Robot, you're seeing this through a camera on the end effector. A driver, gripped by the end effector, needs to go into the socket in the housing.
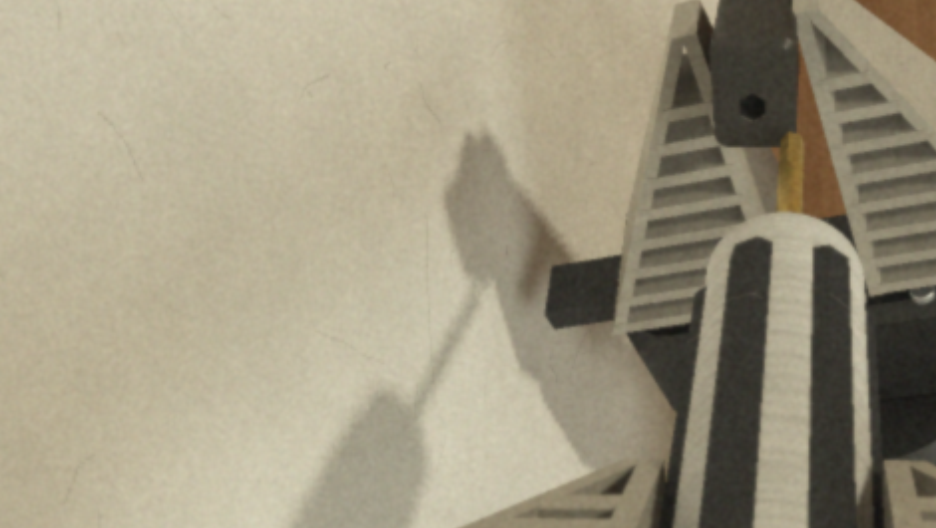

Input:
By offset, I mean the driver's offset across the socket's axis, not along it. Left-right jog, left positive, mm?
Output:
6.4 mm
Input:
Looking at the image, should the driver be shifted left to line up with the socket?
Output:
Yes
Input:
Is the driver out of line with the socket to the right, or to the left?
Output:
right
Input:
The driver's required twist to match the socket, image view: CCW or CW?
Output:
CW
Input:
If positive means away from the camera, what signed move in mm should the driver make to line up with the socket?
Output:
-3.6 mm
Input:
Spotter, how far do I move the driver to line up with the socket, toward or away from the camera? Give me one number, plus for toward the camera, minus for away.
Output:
+3.6 mm
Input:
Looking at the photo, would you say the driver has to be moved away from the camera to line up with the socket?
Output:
No
